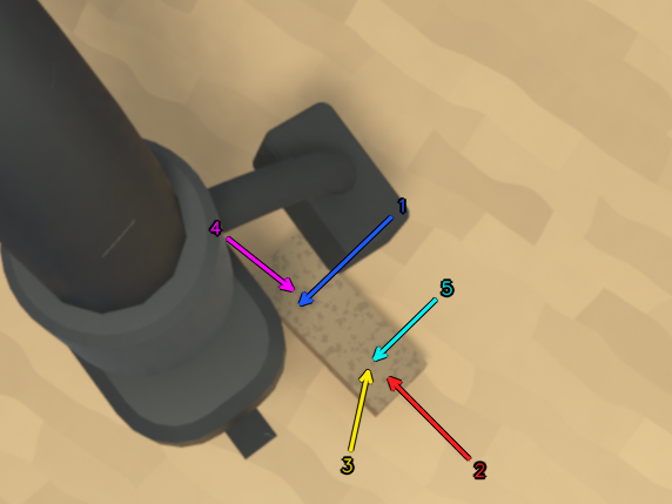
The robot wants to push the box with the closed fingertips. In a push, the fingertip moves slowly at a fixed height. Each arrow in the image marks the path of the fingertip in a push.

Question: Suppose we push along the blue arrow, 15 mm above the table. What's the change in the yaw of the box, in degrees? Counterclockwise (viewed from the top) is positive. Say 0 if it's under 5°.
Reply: 27
